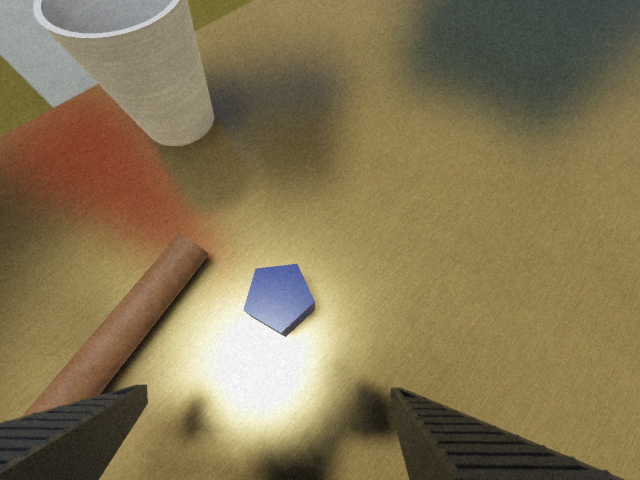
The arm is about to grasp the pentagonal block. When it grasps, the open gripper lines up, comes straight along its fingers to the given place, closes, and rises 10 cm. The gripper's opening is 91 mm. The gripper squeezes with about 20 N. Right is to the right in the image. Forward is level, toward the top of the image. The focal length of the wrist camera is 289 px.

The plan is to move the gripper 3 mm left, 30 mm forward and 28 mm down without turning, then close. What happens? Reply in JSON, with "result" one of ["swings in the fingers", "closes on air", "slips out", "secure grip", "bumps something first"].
{"result": "slips out"}
